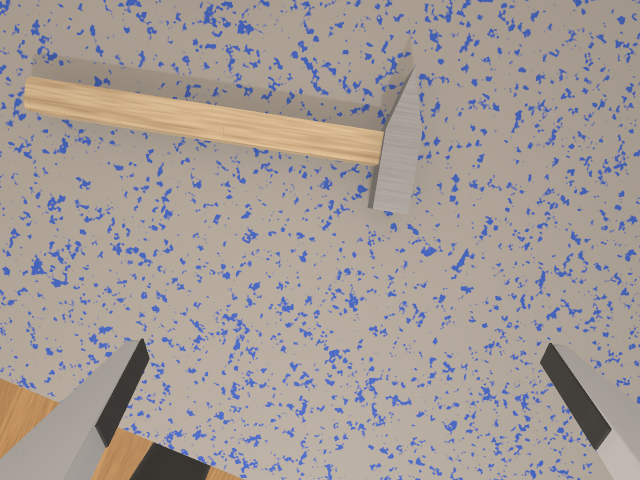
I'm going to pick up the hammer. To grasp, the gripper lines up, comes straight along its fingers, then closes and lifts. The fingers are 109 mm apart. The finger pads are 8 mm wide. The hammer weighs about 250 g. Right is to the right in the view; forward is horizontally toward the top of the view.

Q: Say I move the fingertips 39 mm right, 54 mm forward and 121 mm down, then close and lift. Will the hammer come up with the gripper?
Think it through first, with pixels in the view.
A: Open fingertips: (303, 173) and (491, 177)
Their height above the table: 18 mm
Way in: clear.
The fingers overlap it by 5 mm from their tips.
Width at the pads: 21 mm
Once gripped, the pads press on it about 5° from head-on.
Weight: about 250 g
Center of mass: (369, 152)
The pads can hold that.
Answer: Yes

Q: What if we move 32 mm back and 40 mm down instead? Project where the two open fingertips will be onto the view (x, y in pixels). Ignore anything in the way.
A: (197, 386) and (475, 388)

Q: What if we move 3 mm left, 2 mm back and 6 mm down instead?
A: (148, 346) and (521, 350)
